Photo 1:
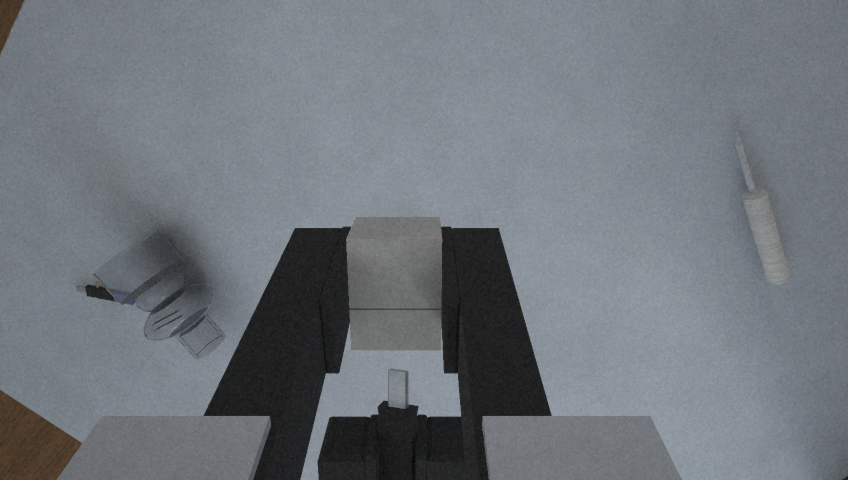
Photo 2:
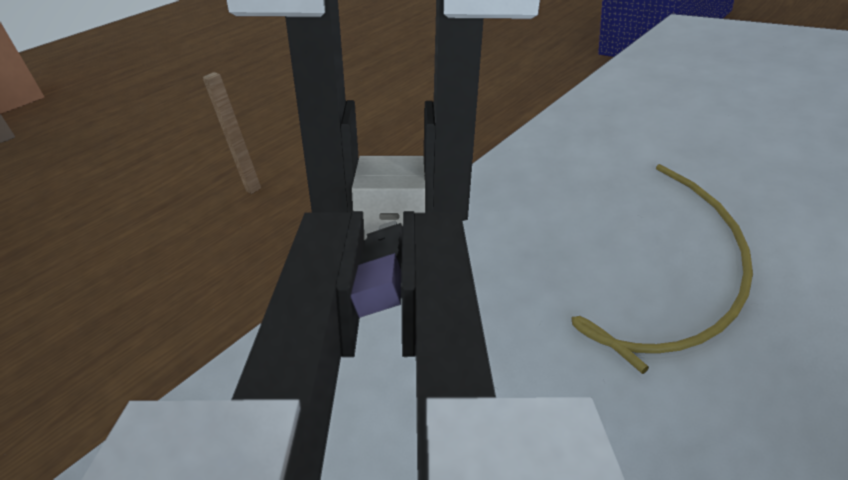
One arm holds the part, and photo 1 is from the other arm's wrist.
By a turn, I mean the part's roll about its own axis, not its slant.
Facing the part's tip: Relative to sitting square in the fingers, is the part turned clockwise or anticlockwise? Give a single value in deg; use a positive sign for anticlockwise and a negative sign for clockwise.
-19.0
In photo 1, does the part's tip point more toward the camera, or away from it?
toward
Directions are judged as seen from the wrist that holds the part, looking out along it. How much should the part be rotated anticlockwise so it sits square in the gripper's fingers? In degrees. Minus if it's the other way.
-19.0
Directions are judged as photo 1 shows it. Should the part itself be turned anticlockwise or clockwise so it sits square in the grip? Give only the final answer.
anticlockwise
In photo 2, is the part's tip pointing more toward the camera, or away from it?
away
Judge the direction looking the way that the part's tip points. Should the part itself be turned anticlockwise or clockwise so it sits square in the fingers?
clockwise
